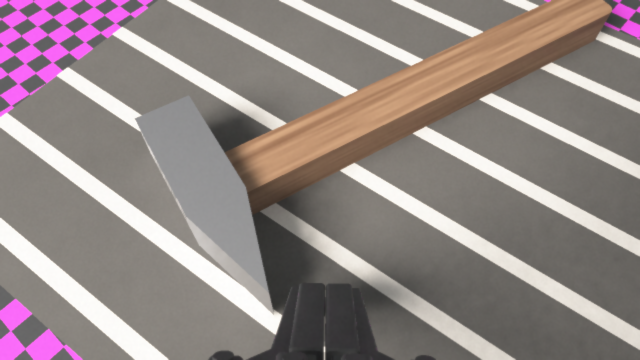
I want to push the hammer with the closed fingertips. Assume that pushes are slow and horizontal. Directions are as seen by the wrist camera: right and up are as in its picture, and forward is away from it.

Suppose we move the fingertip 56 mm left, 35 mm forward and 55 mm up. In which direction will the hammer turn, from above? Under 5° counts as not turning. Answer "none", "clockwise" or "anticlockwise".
clockwise

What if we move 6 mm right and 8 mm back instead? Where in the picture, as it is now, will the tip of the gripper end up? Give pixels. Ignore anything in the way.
(346, 312)
